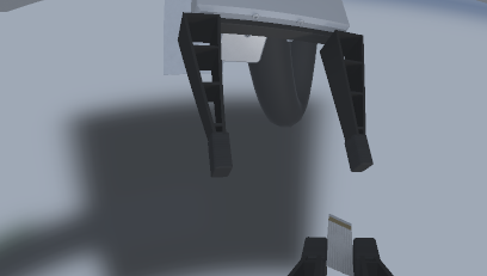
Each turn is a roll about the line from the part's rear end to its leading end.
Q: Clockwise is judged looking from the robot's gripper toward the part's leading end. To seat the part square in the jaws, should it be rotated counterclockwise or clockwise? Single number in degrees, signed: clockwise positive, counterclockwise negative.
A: -25.6
